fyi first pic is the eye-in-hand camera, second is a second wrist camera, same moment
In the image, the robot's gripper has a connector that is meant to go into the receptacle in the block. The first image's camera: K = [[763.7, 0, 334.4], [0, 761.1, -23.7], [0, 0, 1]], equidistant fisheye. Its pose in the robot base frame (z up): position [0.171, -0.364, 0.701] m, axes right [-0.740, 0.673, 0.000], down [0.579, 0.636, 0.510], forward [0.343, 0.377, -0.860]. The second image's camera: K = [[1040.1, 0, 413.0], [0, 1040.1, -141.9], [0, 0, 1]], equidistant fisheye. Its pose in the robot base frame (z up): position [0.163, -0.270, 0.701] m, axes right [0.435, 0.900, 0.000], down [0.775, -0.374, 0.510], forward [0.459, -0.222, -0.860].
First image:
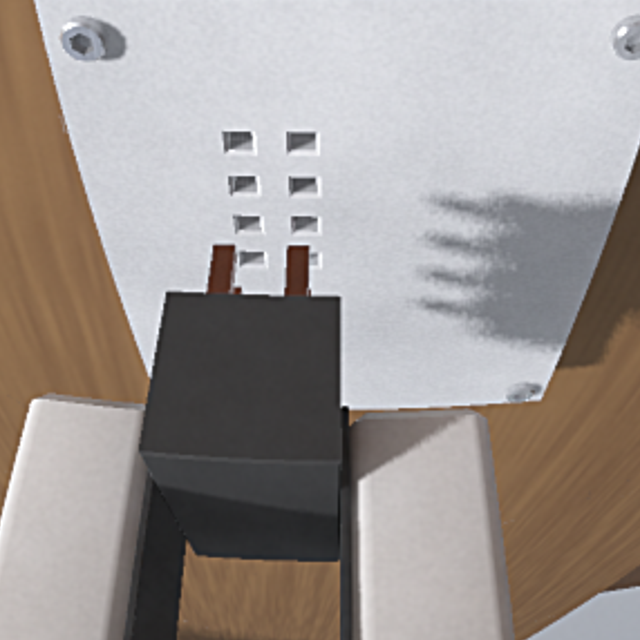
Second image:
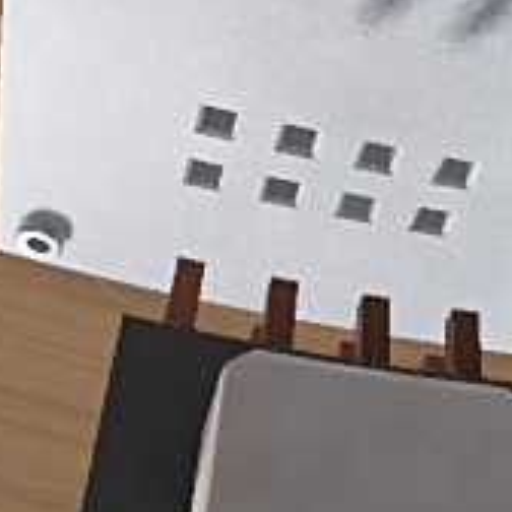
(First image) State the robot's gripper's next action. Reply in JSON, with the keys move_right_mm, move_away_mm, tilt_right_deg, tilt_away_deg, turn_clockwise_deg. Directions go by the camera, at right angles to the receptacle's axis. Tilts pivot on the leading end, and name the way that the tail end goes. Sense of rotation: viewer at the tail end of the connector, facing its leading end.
{"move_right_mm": 0.0, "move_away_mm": 0.0, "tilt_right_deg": 0, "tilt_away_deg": 0, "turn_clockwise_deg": 0}
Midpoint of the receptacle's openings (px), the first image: (276, 207)
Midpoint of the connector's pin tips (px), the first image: (268, 312)
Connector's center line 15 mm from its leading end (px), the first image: (261, 421)
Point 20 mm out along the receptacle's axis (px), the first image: (267, 329)
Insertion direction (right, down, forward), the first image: [0.00, -0.51, 0.86]
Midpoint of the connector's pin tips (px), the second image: (317, 319)
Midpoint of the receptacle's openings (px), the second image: (329, 176)
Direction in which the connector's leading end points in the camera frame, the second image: [0.00, -0.51, 0.86]
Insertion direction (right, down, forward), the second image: [0.00, -0.51, 0.86]
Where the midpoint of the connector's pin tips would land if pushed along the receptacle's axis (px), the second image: (329, 175)
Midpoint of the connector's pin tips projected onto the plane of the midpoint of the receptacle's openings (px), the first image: (276, 207)

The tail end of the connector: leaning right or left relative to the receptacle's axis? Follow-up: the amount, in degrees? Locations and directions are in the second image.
0.1 deg right
